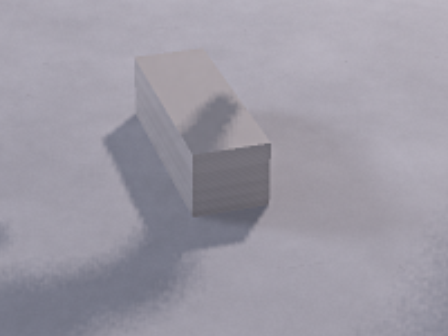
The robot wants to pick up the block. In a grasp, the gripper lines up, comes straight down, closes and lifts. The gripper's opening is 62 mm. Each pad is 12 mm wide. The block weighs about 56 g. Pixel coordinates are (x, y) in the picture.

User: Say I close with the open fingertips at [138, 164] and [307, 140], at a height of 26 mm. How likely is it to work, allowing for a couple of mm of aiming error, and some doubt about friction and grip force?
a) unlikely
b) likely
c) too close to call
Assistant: c
